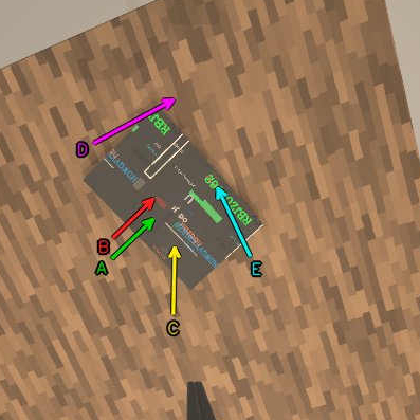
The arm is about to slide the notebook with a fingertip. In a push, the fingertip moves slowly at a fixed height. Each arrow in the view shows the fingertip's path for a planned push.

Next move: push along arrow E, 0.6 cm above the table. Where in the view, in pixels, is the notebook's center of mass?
(174, 202)

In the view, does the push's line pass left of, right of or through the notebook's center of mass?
Right of it

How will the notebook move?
It slides, and turns counterclockwise by about 25° (seen from above).
